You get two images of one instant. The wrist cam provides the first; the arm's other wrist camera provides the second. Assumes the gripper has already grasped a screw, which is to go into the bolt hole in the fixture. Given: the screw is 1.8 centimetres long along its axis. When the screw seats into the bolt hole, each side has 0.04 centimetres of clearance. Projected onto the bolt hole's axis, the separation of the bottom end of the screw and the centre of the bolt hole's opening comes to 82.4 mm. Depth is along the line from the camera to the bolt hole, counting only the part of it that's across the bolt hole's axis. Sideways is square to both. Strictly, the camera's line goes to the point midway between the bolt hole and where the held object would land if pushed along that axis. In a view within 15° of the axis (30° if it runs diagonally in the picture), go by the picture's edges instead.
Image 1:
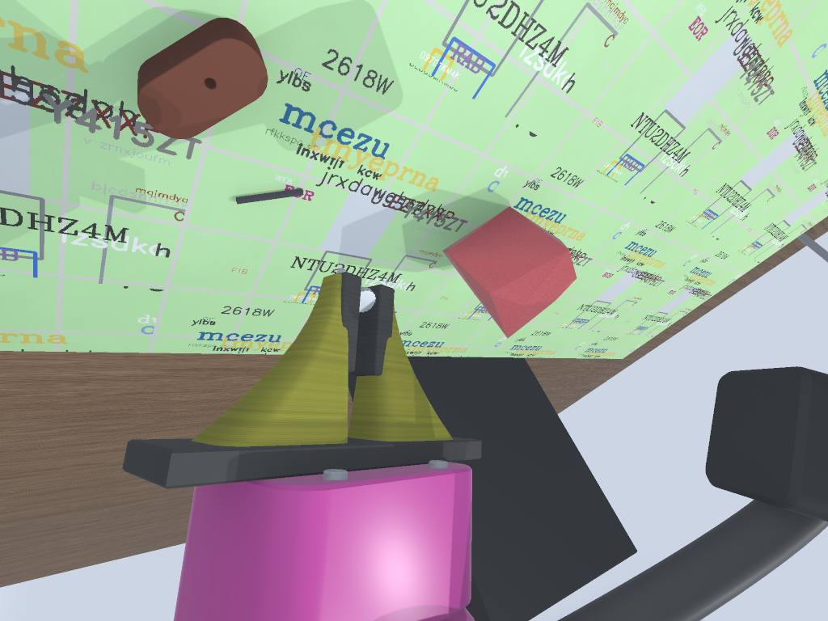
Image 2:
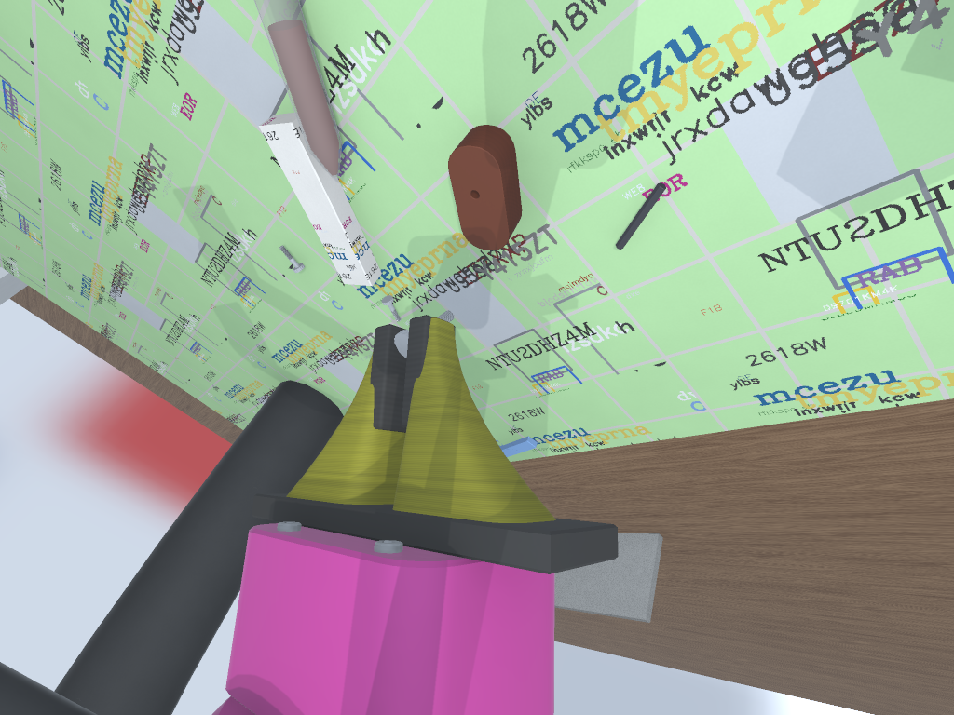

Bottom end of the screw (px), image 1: [340, 272]
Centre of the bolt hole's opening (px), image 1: [210, 83]
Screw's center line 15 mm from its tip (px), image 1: [360, 296]
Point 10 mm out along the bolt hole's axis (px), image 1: [212, 97]
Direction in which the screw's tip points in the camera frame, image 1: [-0.49, -0.52, 0.70]
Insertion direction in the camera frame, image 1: [-0.35, -0.77, 0.53]
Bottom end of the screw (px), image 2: [450, 315]
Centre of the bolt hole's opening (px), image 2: [474, 194]
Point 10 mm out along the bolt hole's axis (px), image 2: [465, 208]
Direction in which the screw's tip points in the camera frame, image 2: [0.58, -0.49, 0.66]
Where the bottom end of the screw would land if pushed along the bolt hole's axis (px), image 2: [540, 162]
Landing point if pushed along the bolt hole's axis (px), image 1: [290, 128]

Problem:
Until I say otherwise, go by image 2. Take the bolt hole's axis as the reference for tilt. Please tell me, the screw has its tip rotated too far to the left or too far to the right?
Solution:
Too far to the right.

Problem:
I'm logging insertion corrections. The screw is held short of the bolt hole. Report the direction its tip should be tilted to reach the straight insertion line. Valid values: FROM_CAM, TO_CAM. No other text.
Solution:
TO_CAM

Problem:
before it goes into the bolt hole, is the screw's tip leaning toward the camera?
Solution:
no

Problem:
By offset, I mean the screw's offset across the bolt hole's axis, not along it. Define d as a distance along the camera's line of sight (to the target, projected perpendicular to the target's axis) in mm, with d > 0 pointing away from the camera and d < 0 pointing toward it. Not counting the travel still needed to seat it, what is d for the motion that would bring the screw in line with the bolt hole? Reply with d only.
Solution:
29.1

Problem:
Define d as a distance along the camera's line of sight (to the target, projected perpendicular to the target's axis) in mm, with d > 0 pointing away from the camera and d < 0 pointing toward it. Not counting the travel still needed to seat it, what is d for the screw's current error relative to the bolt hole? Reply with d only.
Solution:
-29.1

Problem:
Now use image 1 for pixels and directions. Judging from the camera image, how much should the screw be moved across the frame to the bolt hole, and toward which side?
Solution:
24.5 mm toward the left

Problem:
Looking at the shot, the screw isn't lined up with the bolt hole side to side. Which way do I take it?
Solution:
Left
